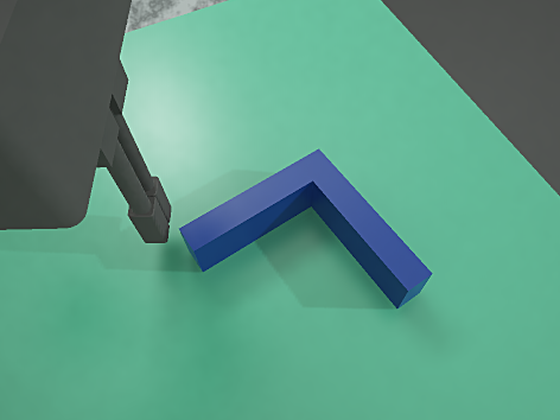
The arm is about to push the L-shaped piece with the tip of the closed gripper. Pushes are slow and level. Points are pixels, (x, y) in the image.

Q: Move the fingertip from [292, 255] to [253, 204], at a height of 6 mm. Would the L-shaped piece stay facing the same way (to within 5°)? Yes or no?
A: No
